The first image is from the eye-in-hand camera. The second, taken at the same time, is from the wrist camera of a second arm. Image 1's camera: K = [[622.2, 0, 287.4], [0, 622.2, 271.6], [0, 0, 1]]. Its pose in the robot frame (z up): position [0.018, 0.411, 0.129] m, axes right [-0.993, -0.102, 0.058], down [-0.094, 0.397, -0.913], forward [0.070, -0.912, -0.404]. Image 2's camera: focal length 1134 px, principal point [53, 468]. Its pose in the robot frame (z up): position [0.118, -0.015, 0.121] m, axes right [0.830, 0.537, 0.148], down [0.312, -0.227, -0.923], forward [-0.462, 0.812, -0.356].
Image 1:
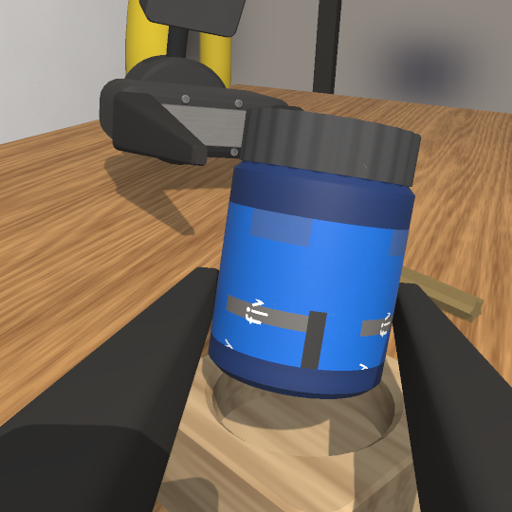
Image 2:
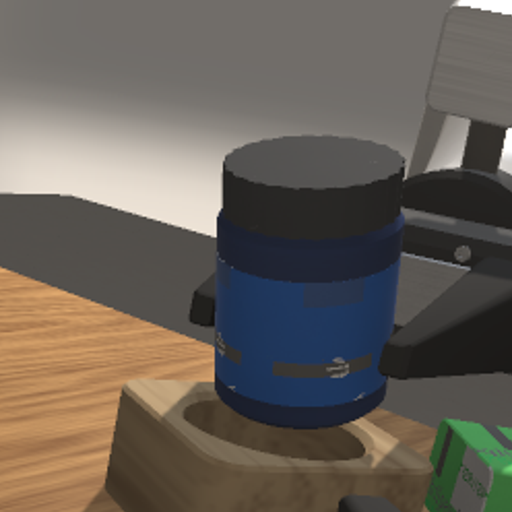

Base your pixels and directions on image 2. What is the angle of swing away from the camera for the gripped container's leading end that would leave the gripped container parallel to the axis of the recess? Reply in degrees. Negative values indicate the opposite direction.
-13

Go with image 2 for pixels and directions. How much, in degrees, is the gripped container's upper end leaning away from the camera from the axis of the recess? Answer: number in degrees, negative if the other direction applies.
-13

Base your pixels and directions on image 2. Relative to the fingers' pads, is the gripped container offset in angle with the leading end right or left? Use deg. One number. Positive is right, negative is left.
5

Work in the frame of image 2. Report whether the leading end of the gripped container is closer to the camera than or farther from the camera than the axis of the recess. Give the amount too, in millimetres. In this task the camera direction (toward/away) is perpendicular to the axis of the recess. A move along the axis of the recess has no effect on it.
3.2 mm farther

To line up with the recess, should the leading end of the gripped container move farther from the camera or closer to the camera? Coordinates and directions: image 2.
closer

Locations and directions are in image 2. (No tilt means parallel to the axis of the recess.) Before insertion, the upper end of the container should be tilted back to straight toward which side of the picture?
Right

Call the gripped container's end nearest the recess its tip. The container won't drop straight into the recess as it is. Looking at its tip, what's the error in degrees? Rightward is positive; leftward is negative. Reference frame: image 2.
+9°
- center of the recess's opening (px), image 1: [304, 389]
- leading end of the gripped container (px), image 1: [293, 368]
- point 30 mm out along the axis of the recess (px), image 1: [312, 290]
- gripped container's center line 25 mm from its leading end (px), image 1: [308, 274]
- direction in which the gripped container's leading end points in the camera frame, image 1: [-0.15, 0.98, 0.15]
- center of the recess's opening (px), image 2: [274, 423]
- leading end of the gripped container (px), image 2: [298, 391]
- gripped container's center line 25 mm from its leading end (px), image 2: [303, 305]
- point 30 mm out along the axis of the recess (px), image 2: [299, 315]
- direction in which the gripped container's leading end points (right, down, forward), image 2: [0.06, 0.85, 0.52]
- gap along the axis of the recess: 9.2 mm
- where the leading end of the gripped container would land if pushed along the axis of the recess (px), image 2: [291, 423]
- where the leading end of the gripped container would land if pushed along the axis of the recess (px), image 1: [291, 398]
